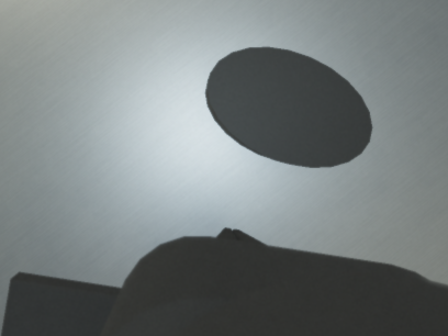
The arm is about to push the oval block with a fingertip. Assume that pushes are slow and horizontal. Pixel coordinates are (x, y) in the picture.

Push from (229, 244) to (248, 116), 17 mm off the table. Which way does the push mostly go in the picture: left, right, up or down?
up

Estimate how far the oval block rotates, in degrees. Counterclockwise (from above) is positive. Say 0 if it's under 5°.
-26
